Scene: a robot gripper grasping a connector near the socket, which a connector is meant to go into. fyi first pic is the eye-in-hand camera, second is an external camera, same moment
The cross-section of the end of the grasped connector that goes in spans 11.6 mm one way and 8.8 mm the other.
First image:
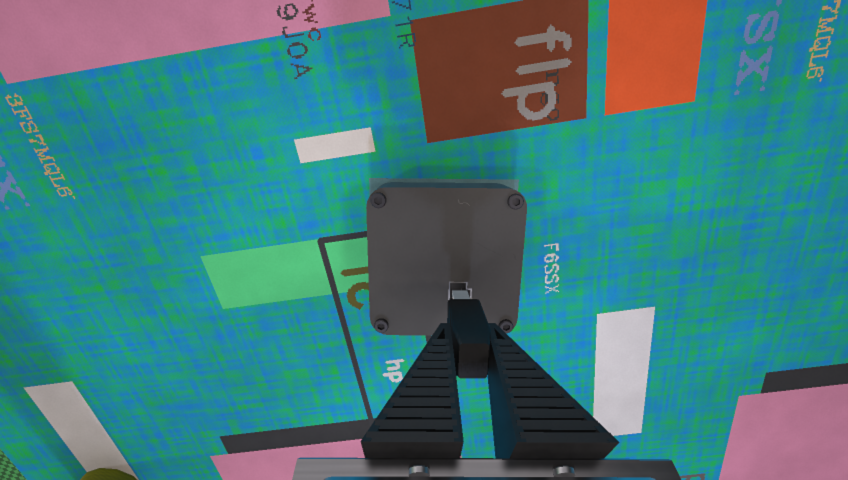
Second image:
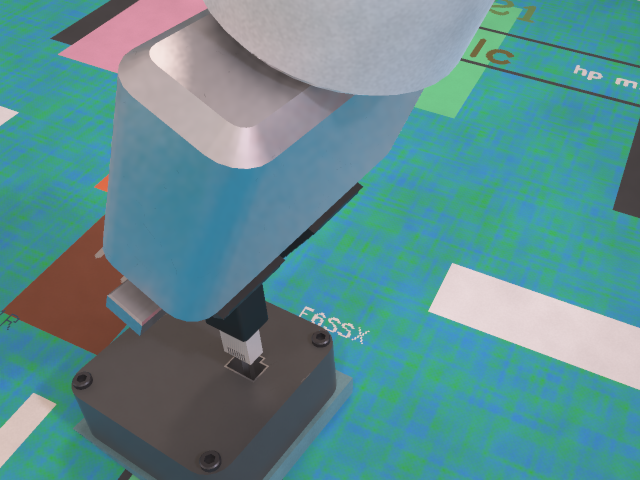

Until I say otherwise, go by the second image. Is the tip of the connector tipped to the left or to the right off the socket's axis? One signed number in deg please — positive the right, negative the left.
0
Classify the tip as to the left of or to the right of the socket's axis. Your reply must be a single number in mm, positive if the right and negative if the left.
0.1
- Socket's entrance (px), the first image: (457, 295)
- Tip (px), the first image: (459, 302)
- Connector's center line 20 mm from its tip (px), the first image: (464, 324)
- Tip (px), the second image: (243, 352)
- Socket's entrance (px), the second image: (246, 366)
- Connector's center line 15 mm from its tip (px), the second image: (237, 321)
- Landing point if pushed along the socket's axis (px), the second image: (246, 366)
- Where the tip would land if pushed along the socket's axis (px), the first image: (457, 295)
